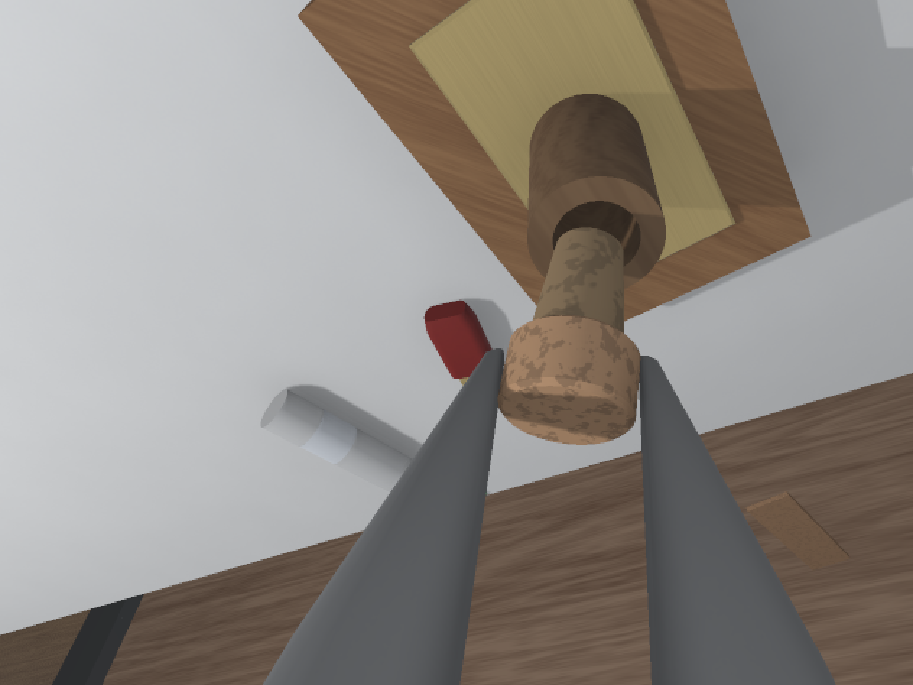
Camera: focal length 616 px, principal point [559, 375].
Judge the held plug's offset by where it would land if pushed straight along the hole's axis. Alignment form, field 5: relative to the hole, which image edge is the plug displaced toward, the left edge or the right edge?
Left edge

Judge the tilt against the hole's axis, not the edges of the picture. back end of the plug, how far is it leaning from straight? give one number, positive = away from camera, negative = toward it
+13.1°

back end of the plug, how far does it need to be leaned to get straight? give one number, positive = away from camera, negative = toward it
-13.1°

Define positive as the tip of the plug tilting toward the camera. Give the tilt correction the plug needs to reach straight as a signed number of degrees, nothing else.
-13.1

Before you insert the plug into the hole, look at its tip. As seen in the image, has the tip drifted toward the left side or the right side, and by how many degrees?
The right side, 10.8 degrees

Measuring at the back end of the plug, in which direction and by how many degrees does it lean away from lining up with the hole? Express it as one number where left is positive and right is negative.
+10.8°

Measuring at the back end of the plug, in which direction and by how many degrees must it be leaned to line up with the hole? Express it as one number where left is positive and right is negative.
-10.8°
